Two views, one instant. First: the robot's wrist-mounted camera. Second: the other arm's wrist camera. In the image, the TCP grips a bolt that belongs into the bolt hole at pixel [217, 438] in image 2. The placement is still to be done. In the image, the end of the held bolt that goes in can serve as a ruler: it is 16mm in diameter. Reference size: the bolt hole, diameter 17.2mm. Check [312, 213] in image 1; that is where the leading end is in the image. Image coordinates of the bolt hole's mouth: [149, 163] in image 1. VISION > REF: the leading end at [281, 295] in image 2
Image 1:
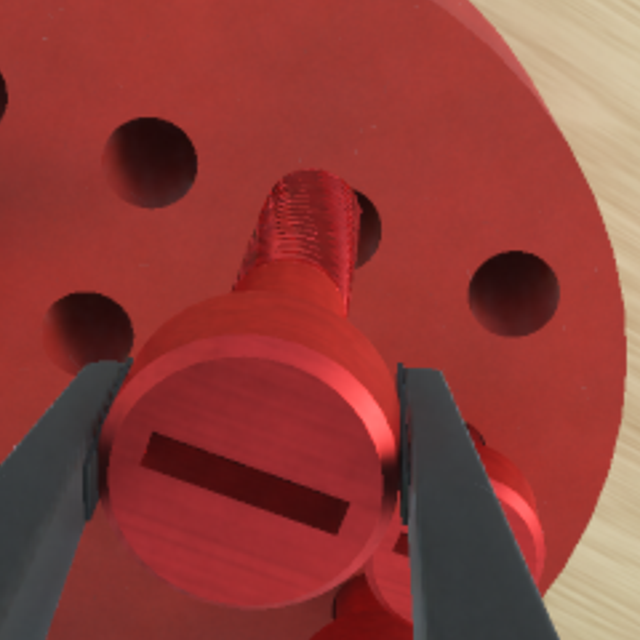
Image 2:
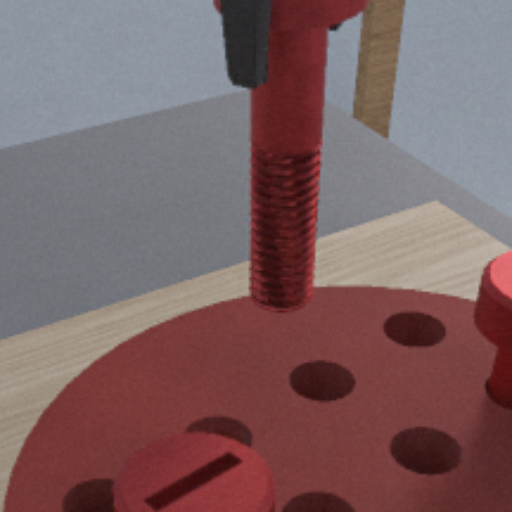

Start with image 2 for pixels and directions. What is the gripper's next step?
Swing the bolt's tail end 2 degrees away from the camera, pivoting on its leading end. Move the bolt 15 mm left and 26 mm towards the camera. Then slide it straight in.
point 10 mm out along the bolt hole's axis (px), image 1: [140, 180]
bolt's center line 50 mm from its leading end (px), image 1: [279, 345]
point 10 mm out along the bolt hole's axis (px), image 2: [217, 406]
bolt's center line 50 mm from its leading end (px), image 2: [287, 96]
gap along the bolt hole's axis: 24 mm
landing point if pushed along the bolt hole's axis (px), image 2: [276, 373]
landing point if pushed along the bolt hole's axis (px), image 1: [317, 169]

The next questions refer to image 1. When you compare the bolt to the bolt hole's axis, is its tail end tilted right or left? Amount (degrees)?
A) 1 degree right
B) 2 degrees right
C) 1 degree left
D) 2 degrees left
D

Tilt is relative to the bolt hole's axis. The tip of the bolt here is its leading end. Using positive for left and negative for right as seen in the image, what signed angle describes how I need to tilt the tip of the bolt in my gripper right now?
2°
